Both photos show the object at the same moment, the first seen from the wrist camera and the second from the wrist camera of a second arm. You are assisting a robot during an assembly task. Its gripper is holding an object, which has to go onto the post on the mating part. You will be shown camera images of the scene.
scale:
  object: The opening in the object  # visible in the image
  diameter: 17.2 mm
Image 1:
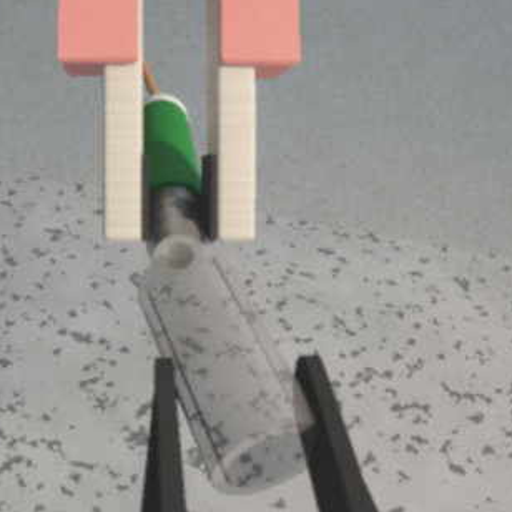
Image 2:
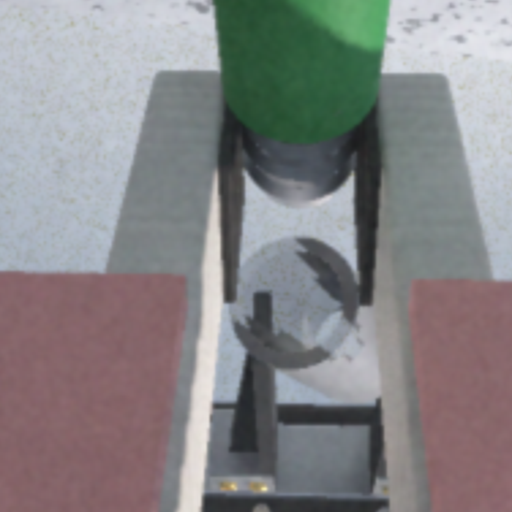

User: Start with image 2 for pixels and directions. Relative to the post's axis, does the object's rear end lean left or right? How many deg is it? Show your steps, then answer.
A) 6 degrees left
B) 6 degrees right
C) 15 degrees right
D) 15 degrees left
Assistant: Leading end at [292, 301]
30 mm back along its center line: [333, 332]
If it were straight, that would be at [292, 359]
The difference has a component of 40.6 px right
At about 5.22 px/mm, that's 40.6 / 5.22 = 7.8 mm
Its rear end leans asin(7.8 / 30) = 15° that way, so its leading end points left
So: C

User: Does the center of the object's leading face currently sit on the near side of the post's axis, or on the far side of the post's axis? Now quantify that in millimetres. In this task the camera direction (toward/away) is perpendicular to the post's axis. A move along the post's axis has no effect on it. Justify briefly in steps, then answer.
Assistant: Image 2: leading end at [292, 301], post at [299, 169]
Image 1: leading end at [184, 281], post at [178, 256]
Let g be the gap along the axis, d the offset away from image 2's camera, and s the offset to the right in image 2
s ≈ -0.9 mm
In image 2 it looks 22.0 mm out along the axis: 0.49 g - 0.87 d - 0.01 s = 22.0
In image 1 it looks 5.8 mm out along the axis: 0.53 g + 0.84 d + 0.13 s = 5.8
Solving: g = 27.1 mm, d = -10.0 mm
So: Near side, 10.0 mm

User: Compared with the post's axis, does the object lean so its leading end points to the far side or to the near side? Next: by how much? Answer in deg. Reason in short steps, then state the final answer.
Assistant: Leading end at [292, 301]
30 mm back along its center line: [333, 332]
If it were straight, that would be at [292, 359]
The difference has a component of 25.2 px to the far side
At about 5.01 px/mm, that's 25.2 / 5.01 = 5.0 mm
Its rear end leans asin(5.0 / 30) = 10° that way, so its leading end points to the near side
So: Near side, 10 degrees
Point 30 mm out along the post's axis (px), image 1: [187, 325]
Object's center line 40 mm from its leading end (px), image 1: [251, 421]
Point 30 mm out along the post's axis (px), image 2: [298, 253]
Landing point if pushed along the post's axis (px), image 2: [292, 230]
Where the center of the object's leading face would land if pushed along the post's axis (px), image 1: [176, 222]

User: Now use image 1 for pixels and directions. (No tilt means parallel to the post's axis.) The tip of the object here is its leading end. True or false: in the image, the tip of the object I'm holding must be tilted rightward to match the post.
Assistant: True

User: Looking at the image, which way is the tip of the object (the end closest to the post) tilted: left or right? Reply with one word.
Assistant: left
